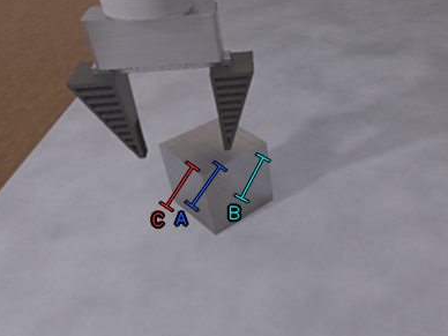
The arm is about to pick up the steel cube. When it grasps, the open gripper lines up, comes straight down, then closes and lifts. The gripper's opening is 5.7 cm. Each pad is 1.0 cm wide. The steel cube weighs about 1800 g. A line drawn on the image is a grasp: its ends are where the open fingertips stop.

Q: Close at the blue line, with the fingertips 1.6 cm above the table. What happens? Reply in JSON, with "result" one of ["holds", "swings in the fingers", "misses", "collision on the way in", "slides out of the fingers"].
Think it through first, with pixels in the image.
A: Open fingertips: (191, 206) and (220, 166)
Way in: a finger hits the steel cube at (185, 162).
Answer: {"result": "collision on the way in"}
